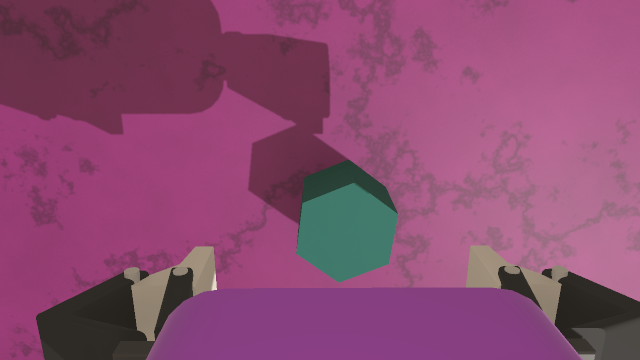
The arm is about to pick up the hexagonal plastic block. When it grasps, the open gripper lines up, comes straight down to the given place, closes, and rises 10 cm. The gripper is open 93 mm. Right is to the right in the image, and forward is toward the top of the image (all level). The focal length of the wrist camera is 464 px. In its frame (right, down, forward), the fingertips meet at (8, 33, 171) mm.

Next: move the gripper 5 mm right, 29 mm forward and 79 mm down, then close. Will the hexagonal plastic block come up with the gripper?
No.
